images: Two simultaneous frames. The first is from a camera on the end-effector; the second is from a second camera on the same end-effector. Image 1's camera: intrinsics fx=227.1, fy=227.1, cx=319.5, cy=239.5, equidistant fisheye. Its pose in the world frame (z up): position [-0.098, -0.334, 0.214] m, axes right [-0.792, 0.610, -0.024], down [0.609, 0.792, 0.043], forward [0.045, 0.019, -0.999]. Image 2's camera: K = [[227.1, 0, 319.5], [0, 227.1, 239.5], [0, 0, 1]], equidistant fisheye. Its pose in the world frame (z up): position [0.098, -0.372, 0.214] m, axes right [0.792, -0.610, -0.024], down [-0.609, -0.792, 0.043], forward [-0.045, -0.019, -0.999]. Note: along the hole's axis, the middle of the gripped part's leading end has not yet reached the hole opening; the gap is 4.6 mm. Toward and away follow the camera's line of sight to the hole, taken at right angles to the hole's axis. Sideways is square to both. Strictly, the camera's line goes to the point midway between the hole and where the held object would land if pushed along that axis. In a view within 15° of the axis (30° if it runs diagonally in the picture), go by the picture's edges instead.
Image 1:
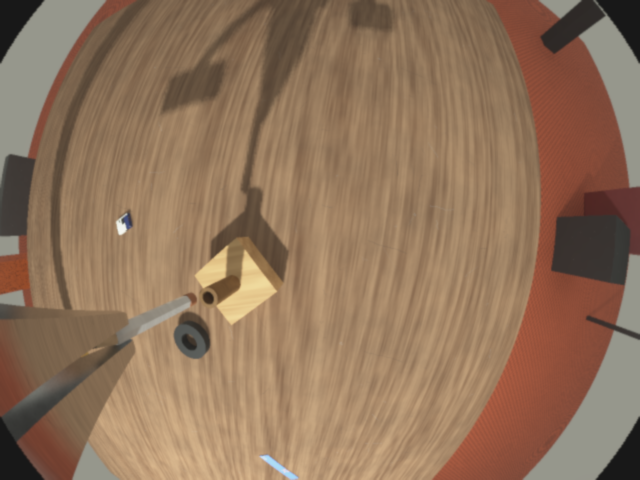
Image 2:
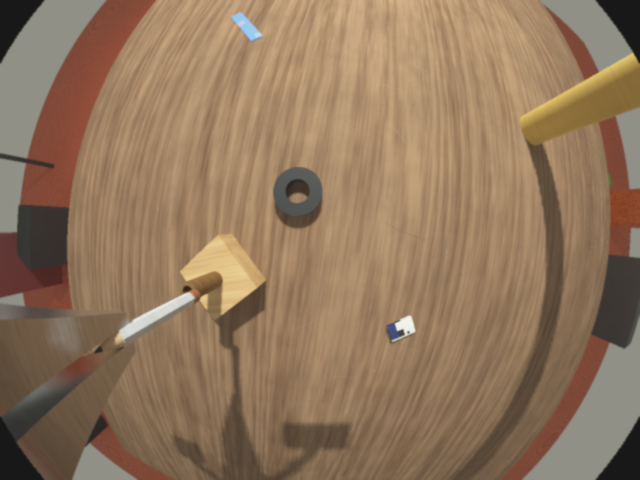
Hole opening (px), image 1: [208, 297]
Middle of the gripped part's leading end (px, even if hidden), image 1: [192, 298]
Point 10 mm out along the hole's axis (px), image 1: [201, 302]
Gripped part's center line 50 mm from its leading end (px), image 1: [144, 321]
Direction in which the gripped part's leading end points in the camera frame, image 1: [0.03, -0.03, 1.00]
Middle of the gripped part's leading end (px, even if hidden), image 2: [196, 295]
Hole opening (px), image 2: [187, 292]
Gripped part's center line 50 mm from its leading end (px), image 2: [149, 321]
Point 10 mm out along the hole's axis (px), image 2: [180, 295]
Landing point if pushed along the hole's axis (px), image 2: [199, 293]
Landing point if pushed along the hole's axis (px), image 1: [196, 296]
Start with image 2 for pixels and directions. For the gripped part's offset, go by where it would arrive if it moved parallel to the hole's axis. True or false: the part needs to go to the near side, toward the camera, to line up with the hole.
False
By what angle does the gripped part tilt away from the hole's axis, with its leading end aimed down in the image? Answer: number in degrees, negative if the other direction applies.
-1
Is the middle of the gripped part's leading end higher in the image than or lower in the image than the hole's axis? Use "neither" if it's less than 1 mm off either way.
Lower
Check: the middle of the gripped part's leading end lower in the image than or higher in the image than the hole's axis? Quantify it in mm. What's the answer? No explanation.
Lower, 4.4 mm
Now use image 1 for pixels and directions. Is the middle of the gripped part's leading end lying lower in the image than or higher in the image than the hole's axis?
Higher
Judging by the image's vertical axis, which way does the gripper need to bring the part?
Down
